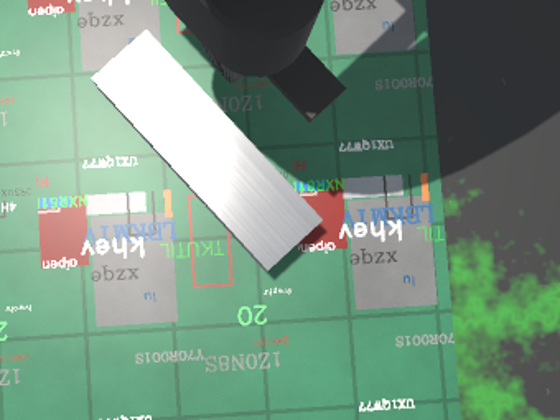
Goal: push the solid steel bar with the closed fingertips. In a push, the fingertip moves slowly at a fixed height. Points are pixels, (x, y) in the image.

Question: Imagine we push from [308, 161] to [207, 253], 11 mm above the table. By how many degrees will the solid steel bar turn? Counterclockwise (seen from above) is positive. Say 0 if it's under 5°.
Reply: -44
